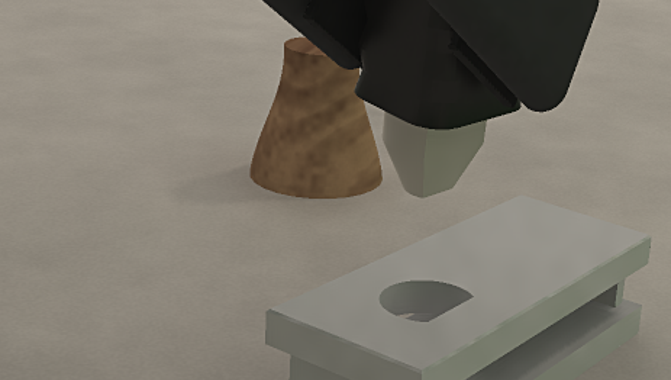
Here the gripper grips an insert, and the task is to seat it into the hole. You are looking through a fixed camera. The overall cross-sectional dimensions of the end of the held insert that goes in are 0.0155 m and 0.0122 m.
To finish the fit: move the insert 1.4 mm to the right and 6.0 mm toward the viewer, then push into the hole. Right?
No. That move goes the wrong way. Swing the insert's rear end 2° to the left and 5° away from the viewer, pivoting on its tip. Turn it 9° anticlockwise, as seen from its rear end. Move the insert 1.4 mm to the right and 6.0 mm away from the viewer. Then guide it straight in.
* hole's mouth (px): (428, 300)
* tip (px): (427, 187)
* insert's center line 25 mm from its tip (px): (446, 33)
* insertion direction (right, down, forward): [-0.11, 0.93, 0.34]
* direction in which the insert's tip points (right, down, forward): [-0.16, 0.90, 0.42]
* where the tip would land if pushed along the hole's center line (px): (418, 316)
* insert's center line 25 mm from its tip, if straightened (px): (440, 28)
